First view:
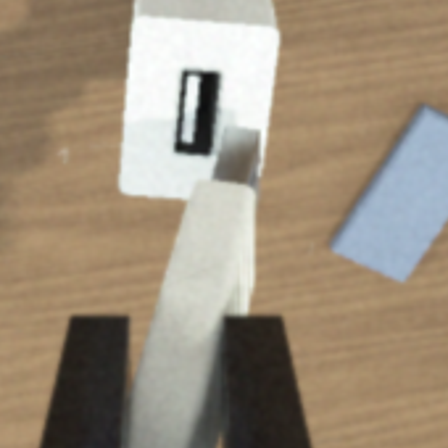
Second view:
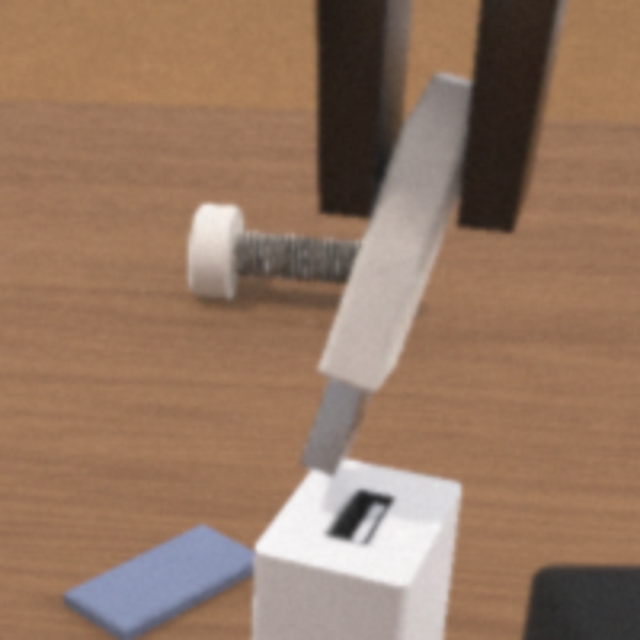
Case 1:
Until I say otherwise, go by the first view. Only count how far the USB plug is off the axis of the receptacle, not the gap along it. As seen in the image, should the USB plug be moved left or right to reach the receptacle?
Left
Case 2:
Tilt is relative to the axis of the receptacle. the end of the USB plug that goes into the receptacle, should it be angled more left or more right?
left
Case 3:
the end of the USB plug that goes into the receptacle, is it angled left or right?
right
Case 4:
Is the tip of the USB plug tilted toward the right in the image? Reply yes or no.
yes
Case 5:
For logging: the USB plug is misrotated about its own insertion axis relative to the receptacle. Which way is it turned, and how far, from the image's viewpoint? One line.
counterclockwise 5 degrees
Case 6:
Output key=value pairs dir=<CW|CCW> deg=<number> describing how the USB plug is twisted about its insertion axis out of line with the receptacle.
dir=CCW deg=5
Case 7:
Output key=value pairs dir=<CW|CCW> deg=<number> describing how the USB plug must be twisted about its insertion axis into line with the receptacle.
dir=CW deg=5
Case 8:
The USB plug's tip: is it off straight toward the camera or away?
Toward, by 11°.
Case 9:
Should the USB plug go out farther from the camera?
No
